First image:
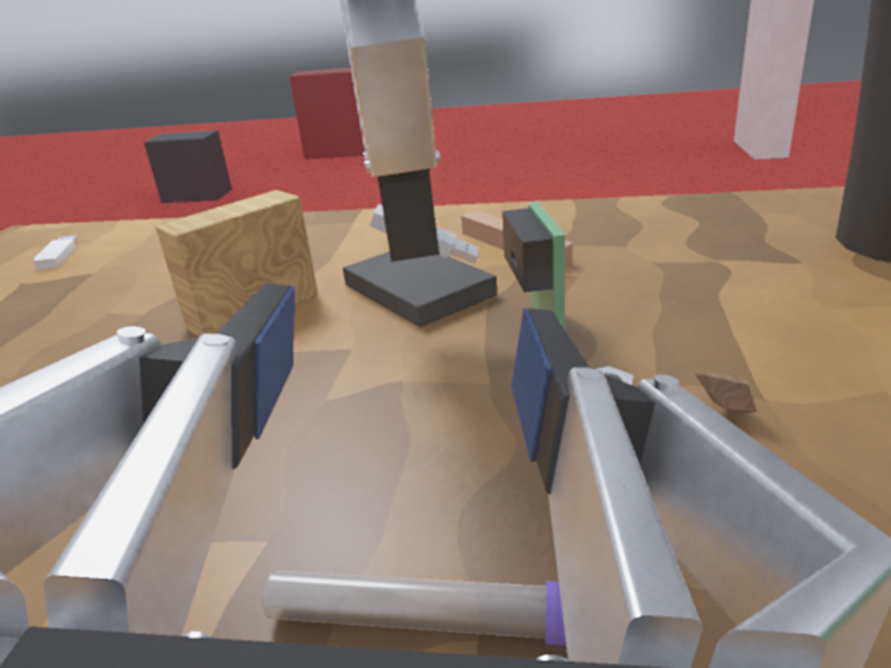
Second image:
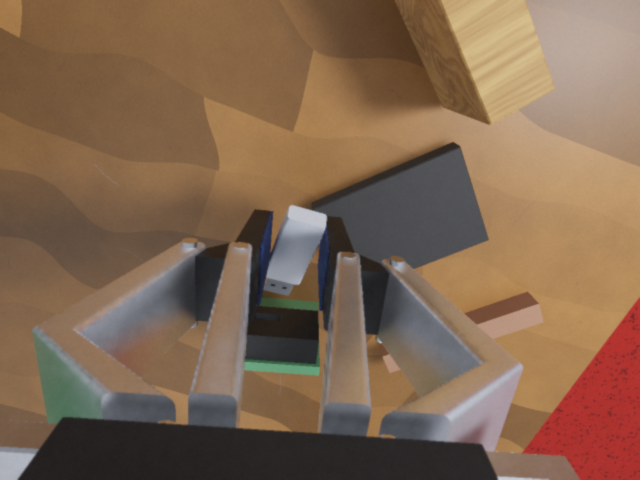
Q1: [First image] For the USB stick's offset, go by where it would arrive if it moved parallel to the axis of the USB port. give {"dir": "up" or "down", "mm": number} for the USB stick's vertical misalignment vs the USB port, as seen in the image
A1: {"dir": "up", "mm": 3}

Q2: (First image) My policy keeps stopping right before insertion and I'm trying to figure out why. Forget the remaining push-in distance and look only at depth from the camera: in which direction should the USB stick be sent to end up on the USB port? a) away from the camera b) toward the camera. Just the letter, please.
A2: b

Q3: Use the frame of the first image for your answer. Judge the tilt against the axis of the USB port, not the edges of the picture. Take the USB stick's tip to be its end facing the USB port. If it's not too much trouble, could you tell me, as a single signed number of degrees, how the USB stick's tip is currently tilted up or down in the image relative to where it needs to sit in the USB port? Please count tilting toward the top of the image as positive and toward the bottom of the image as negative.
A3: -28°

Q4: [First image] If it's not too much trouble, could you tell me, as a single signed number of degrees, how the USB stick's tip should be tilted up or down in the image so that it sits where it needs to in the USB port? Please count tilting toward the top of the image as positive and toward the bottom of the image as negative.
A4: +28°
